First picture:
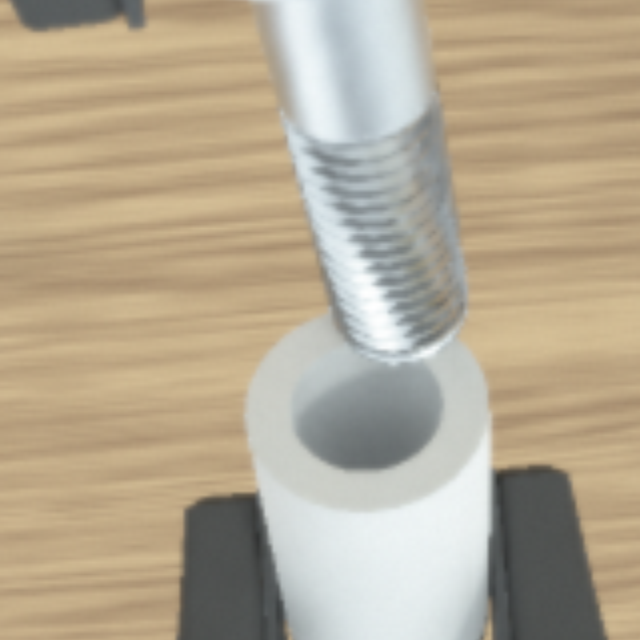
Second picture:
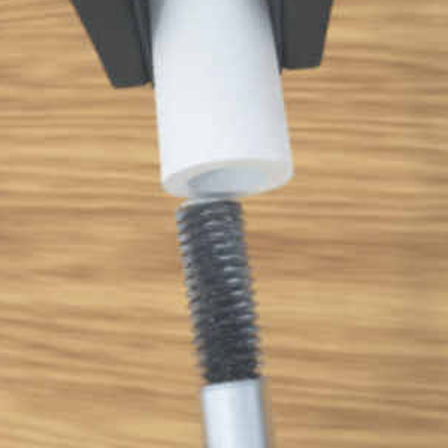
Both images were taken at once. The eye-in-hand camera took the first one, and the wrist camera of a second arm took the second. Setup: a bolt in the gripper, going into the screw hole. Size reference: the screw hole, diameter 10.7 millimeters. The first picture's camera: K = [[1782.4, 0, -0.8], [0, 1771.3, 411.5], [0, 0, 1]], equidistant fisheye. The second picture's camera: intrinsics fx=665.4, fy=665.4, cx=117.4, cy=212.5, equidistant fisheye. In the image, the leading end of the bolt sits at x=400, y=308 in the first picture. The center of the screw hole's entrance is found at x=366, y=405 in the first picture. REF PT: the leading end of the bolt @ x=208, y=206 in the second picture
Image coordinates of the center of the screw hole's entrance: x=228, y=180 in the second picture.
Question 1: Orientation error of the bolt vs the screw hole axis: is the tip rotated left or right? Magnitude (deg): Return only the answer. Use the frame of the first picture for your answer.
3.3° right

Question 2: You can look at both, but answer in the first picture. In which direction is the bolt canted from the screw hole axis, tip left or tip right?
right

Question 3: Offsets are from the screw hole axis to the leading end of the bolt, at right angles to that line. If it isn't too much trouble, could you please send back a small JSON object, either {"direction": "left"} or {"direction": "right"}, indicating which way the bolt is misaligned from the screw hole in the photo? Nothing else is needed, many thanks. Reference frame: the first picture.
{"direction": "right"}

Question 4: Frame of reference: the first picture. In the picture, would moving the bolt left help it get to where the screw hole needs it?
Yes

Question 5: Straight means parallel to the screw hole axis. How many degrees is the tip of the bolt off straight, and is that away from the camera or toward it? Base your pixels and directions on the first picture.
2.1°, away from the camera

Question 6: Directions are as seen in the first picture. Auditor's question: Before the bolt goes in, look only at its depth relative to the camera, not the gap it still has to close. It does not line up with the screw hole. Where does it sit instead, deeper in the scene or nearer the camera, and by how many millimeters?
Deeper in the scene, 7.1 mm

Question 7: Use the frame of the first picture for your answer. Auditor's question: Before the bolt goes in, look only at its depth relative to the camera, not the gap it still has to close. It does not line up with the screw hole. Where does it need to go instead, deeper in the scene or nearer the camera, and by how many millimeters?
Nearer the camera, 7.1 mm
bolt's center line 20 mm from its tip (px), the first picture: x=365, y=129
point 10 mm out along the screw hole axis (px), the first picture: x=356, y=321
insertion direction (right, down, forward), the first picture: [0.23, 0.54, 0.81]
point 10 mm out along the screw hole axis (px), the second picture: x=235, y=257
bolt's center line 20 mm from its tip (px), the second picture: x=228, y=350
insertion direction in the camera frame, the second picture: [-0.05, -0.97, 0.26]
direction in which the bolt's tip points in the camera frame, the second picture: [-0.10, -0.95, 0.30]
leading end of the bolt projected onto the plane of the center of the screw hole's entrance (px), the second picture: x=207, y=197
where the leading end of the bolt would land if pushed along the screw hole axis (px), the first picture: x=401, y=319

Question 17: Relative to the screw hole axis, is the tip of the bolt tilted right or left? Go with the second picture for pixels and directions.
left

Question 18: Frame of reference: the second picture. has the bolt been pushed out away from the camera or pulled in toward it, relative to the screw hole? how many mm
pushed out away from the camera, 7.1 mm

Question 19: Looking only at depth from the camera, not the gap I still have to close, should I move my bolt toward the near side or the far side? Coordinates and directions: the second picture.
Toward the near side.
